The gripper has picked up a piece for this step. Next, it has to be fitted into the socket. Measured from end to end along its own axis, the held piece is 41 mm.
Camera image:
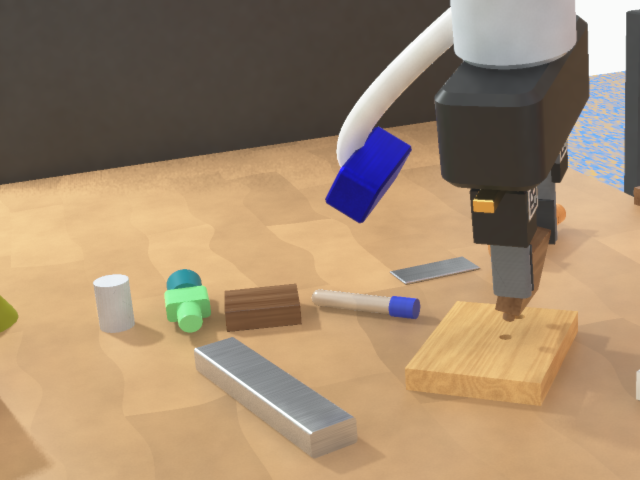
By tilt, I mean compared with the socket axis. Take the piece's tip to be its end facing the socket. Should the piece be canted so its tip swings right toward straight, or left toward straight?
Right
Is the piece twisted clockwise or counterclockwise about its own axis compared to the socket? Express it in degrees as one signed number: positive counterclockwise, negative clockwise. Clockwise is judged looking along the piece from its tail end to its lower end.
0
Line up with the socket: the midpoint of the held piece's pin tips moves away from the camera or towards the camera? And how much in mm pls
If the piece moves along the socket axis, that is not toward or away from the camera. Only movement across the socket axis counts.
6 mm away
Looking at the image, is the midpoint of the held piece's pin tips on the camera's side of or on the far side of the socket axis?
Camera's side
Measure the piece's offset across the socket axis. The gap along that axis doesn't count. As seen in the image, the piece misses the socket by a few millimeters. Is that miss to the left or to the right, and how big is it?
To the right, 1 mm
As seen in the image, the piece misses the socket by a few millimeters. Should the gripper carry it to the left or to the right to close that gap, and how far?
To the left, 1 mm
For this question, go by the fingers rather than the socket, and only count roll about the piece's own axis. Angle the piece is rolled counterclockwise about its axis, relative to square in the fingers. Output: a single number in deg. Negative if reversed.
-1
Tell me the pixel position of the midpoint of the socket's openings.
[512, 326]
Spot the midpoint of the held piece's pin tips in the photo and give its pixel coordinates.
[514, 310]
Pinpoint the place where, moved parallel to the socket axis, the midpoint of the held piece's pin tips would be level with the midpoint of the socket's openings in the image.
[515, 330]
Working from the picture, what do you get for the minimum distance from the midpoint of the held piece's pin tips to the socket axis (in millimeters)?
6
